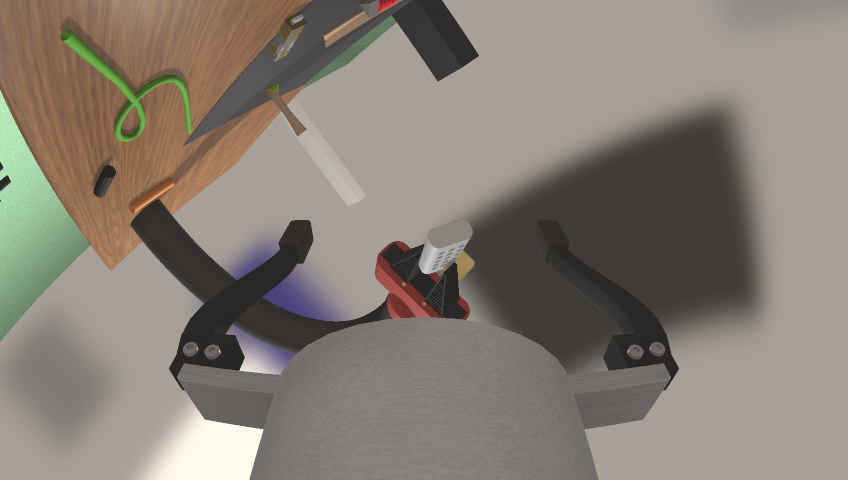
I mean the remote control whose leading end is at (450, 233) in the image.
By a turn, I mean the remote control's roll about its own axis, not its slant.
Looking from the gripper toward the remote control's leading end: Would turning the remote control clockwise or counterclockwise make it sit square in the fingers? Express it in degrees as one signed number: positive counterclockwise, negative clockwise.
-24
